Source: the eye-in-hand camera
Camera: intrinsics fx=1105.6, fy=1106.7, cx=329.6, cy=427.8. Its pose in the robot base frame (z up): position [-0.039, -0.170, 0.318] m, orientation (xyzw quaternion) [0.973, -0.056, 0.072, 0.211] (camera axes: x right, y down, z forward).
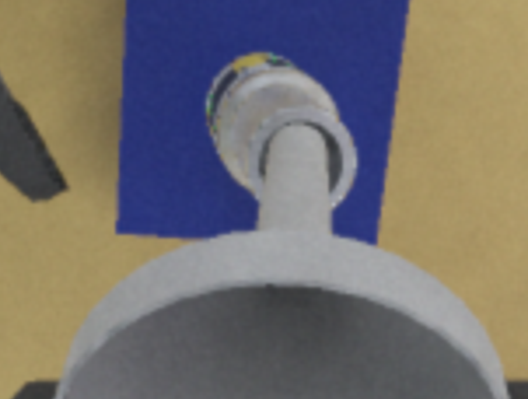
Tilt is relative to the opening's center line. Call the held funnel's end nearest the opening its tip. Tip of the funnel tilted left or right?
Right
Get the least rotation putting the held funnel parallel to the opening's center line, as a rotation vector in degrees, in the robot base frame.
[-16, 10, 0]
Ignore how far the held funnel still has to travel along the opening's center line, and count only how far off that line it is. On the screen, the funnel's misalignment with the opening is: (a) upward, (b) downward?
(a) upward
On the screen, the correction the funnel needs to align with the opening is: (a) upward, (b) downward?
(b) downward
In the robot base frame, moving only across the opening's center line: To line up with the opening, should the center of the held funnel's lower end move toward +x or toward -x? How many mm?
+x, 0.8 mm
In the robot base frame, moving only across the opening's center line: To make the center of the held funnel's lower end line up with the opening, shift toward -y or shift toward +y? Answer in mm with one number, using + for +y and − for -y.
-3.1
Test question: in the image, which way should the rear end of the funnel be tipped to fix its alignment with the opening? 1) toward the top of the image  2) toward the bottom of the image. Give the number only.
1
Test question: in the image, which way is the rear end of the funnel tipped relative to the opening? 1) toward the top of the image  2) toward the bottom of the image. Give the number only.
2
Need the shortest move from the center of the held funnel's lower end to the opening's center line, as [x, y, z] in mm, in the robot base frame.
[0.8, -3.1, 0.0]
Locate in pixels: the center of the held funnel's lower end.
x=297, y=151
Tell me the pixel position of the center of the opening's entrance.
x=301, y=164
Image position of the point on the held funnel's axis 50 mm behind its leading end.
x=290, y=305
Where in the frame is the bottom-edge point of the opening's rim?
x=301, y=206
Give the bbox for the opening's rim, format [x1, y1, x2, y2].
[258, 120, 343, 206]
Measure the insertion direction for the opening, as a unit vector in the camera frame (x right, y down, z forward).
[-0.16, -0.40, 0.90]
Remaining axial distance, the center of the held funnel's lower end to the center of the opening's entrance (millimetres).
Hard to tell from nearly end-on: roughly 0 to 20 mm. A look from the side would settle it.
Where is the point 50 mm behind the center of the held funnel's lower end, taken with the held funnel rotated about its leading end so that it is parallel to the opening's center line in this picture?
x=345, y=212
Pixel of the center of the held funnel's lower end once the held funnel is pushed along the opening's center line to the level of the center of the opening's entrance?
x=295, y=147
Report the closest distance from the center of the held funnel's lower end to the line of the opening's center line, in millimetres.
3.2 mm
